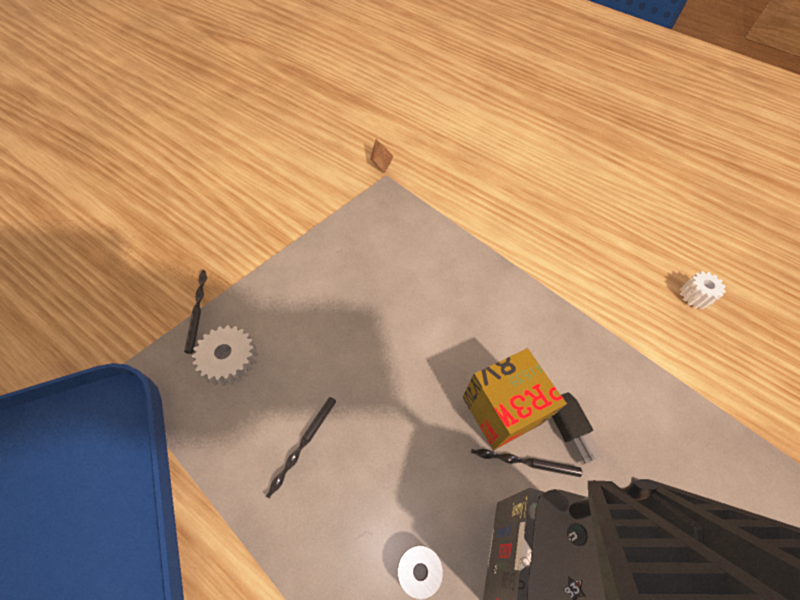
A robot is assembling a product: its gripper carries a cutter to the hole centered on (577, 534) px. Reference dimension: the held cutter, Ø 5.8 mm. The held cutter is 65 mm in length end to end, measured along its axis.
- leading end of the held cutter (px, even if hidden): (576, 511)
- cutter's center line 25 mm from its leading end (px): (596, 503)
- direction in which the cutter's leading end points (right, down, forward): [0.07, 0.53, 0.85]
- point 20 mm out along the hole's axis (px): (594, 530)
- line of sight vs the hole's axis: 17°
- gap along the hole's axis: 4.8 mm
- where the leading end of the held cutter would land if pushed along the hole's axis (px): (572, 512)
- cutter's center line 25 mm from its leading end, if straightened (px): (598, 503)
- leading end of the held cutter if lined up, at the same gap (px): (581, 533)
